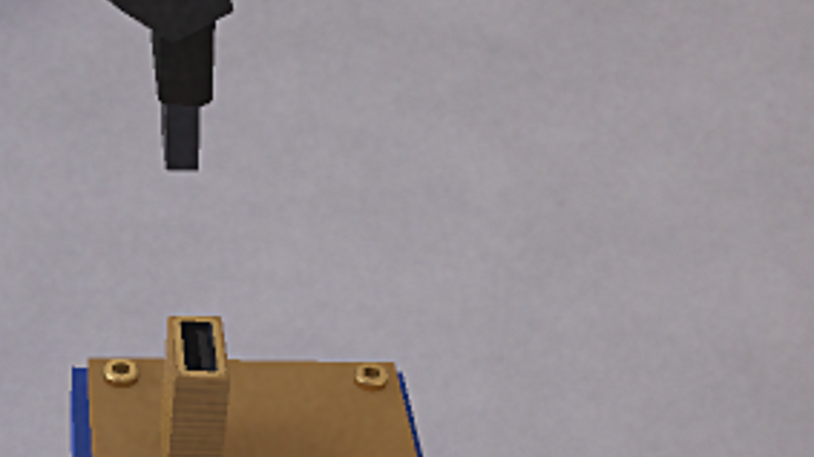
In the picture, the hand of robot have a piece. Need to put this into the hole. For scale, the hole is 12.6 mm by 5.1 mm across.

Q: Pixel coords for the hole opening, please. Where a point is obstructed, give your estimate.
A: (198,346)
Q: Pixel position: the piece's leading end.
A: (179,147)
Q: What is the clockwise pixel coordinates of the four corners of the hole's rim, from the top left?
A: (179,321), (211,321), (218,371), (185,371)
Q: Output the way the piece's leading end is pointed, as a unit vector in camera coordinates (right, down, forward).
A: [-0.15, 0.69, 0.70]
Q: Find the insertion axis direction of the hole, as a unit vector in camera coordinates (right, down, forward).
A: [-0.18, 0.71, 0.68]
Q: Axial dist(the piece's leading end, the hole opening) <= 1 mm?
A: No
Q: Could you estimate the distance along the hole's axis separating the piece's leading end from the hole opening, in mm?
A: 40.2
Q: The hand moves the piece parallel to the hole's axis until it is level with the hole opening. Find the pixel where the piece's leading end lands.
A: (163,366)
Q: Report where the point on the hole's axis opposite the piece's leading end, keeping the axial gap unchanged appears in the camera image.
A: (218,128)
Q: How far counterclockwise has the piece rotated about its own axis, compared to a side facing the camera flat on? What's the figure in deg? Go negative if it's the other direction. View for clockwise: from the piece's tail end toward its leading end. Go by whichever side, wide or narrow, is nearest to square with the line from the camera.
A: 5
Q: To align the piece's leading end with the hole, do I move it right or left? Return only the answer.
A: Right
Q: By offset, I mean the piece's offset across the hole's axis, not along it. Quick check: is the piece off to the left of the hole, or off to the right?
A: It's off to the left.
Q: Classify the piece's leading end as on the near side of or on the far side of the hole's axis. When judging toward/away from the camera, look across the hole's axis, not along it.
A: Near side
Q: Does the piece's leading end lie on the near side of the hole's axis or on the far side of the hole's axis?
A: Near side
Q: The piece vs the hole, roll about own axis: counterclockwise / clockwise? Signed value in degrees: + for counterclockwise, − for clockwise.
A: 0
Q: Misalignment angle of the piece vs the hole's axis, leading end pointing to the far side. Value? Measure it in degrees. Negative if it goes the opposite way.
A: 1
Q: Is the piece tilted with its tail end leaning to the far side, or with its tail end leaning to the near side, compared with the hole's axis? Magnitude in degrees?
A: 1° to the near side
